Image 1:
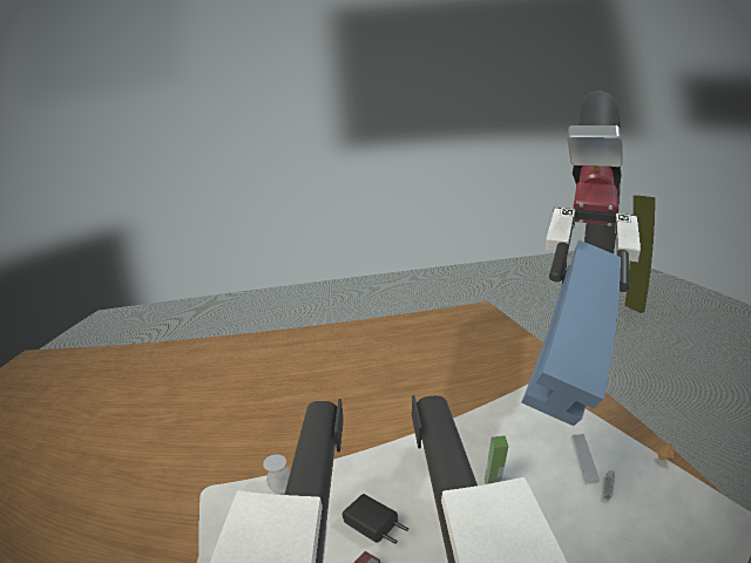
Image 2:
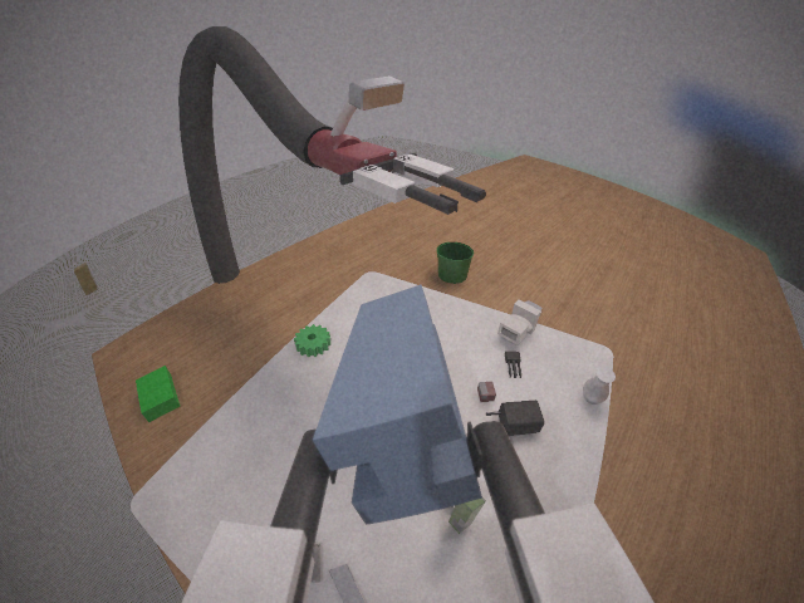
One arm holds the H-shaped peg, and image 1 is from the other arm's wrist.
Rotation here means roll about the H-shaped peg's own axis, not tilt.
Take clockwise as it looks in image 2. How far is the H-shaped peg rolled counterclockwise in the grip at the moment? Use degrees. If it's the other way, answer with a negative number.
16.6

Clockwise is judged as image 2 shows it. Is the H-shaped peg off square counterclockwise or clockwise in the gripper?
counterclockwise

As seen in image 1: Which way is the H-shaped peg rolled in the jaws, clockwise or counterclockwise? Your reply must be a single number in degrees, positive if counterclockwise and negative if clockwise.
-16.6

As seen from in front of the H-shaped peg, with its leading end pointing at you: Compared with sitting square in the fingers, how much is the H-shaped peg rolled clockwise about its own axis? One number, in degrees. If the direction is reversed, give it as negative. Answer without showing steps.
16.6
